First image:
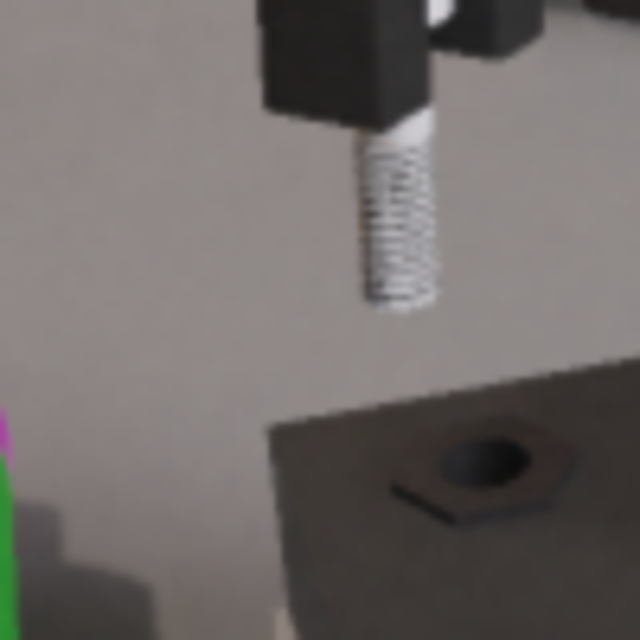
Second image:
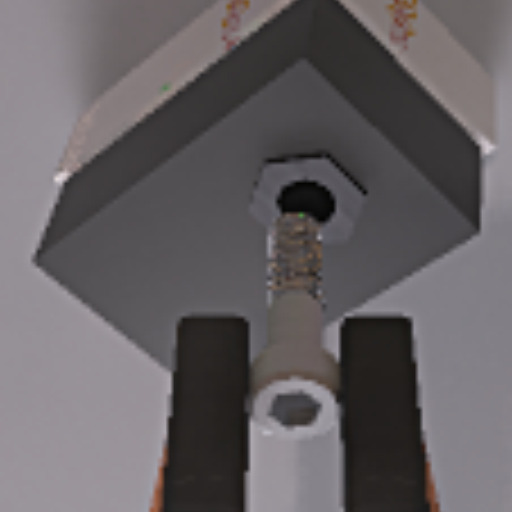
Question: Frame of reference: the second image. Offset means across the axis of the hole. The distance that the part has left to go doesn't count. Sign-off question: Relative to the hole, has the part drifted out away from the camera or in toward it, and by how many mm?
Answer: In toward the camera, 6.1 mm
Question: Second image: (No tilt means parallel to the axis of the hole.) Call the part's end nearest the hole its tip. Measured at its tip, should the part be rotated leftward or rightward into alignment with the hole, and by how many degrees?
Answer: Rightward, 6°
